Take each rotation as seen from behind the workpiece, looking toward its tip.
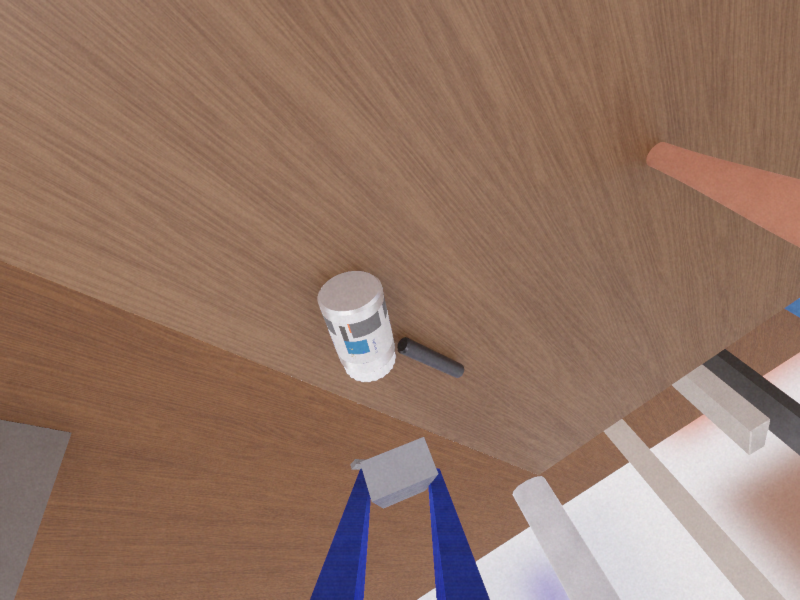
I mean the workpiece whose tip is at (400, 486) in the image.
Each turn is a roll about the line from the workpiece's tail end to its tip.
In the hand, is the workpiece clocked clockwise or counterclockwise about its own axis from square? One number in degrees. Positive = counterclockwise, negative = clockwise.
20.6
